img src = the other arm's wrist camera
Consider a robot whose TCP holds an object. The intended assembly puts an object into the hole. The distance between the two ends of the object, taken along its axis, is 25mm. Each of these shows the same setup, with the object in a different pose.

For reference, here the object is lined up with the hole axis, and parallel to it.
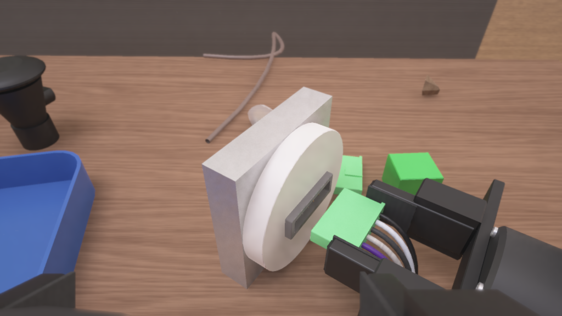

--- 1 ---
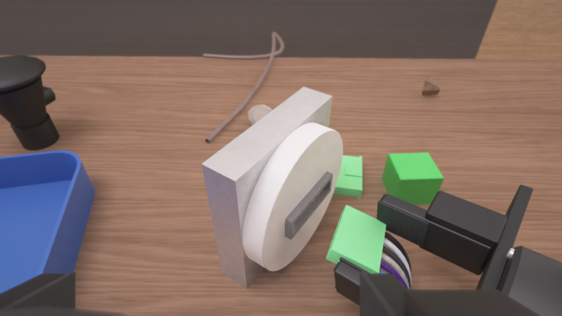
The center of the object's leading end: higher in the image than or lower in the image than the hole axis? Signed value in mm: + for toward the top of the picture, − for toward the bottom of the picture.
-6.3
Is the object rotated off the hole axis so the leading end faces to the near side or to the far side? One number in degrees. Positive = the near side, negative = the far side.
17
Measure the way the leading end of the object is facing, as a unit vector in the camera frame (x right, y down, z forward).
[-0.90, -0.42, 0.15]
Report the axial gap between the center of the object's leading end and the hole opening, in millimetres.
18.4

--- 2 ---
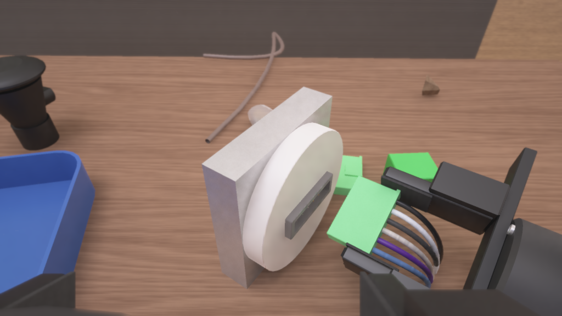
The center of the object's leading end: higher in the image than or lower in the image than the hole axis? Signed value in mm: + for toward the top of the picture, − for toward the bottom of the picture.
7.2
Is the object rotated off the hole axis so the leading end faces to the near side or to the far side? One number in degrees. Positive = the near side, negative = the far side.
-2
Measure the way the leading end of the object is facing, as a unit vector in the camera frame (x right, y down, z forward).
[-0.81, -0.35, 0.46]
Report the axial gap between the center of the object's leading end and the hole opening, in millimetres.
14.6

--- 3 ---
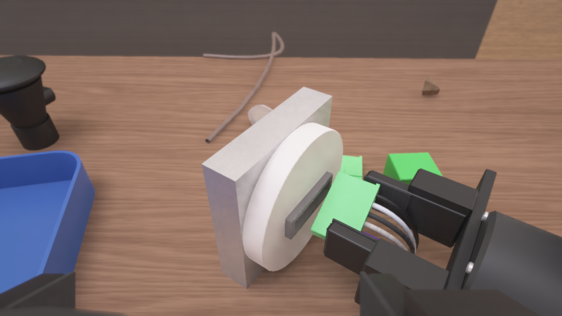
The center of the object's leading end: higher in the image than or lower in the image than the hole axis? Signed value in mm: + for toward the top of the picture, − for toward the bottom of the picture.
4.8
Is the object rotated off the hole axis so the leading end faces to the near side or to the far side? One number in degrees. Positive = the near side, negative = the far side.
4
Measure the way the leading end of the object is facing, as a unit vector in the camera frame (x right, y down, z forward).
[-0.87, -0.33, 0.36]
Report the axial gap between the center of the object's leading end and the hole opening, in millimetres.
4.4

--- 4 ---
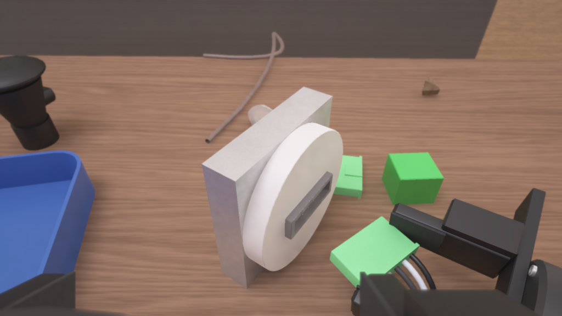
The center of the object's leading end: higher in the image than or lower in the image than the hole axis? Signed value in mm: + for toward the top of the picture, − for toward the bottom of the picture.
-5.1
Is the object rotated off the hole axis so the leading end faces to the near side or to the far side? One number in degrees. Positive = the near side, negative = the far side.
-10
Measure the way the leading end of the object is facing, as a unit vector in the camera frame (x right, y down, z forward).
[-0.60, -0.55, 0.59]
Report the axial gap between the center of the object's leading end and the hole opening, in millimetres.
28.6
